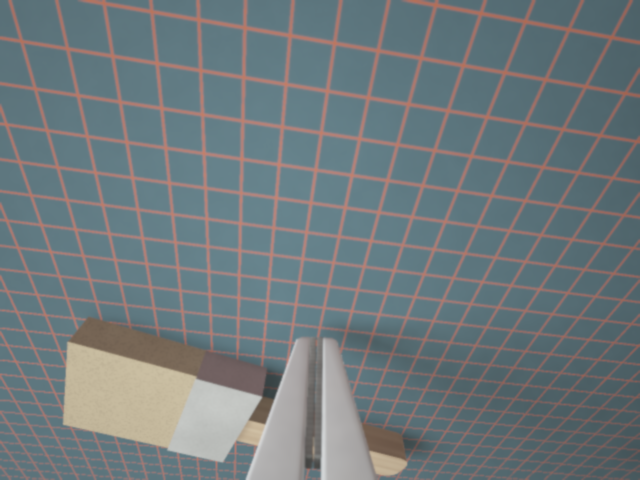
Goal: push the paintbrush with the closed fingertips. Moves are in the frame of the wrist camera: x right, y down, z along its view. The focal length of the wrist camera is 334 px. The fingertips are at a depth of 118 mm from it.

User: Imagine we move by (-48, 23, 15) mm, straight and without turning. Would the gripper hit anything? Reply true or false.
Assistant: true

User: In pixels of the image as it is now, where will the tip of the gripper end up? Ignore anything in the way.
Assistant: (196, 387)

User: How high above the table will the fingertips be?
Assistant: 9 mm

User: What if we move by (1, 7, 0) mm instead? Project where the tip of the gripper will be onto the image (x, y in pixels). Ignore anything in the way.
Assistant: (320, 362)
